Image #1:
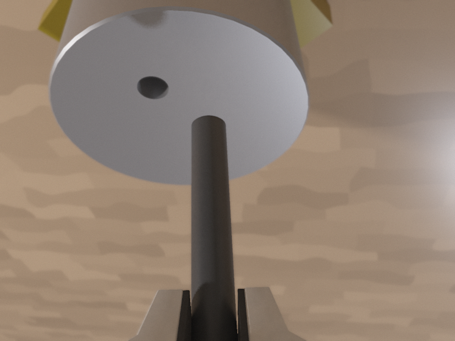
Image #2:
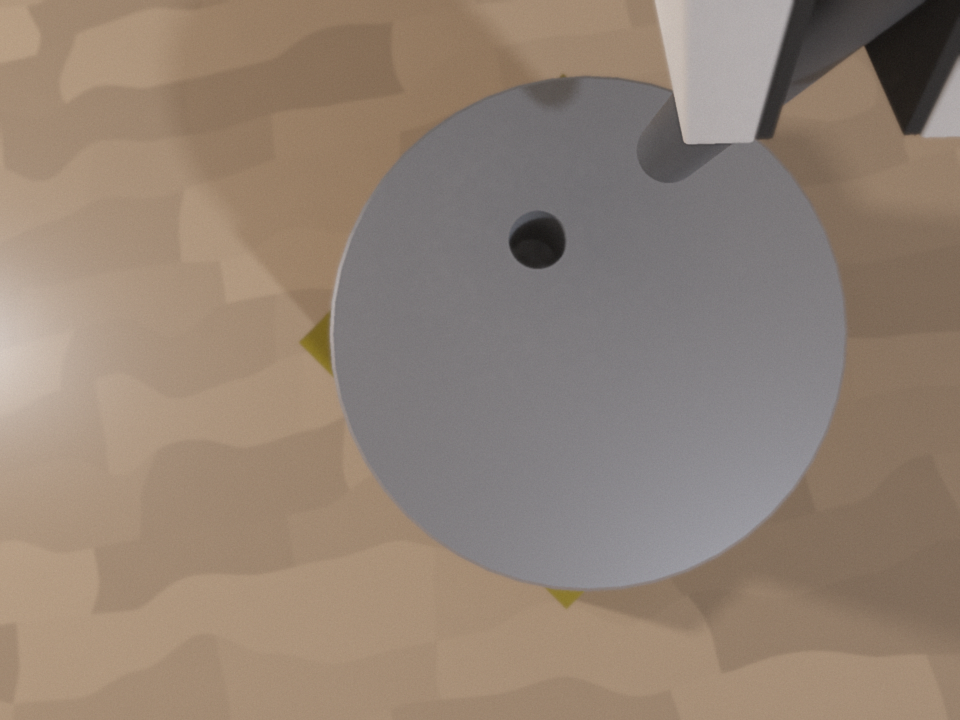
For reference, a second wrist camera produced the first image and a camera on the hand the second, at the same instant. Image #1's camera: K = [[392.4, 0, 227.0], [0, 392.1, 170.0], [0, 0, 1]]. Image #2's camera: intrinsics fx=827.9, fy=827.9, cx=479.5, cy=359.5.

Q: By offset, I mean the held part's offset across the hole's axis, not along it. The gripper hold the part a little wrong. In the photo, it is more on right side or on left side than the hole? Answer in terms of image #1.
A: Right side
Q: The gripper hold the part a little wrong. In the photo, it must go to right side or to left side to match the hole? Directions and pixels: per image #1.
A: Left side
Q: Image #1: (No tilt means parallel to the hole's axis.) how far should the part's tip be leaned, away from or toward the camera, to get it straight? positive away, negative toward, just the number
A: +3°
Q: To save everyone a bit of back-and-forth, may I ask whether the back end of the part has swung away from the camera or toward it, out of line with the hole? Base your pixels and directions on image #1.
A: Away
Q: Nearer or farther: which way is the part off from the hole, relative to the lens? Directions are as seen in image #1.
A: Nearer
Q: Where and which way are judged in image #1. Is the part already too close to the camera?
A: Yes
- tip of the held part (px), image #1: (208, 124)
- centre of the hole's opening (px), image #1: (153, 88)
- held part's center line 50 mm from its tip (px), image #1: (213, 309)
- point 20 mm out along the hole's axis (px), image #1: (148, 134)
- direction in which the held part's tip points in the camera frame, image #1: [-0.05, -0.86, 0.51]
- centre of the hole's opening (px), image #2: (537, 239)
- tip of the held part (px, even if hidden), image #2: (668, 151)
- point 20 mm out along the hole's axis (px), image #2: (542, 220)
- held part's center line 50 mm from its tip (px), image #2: (785, 36)
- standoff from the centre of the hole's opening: 24.5 mm
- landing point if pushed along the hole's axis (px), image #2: (641, 185)
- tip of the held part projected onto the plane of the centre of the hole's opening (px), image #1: (208, 65)
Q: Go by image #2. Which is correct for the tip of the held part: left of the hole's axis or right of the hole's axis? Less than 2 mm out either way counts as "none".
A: right
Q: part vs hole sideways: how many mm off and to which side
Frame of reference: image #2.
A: 18.6 mm, right
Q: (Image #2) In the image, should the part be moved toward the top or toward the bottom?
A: Bottom
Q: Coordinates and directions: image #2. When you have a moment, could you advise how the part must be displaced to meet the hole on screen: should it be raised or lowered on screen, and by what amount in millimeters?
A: Lowered, 9.6 mm
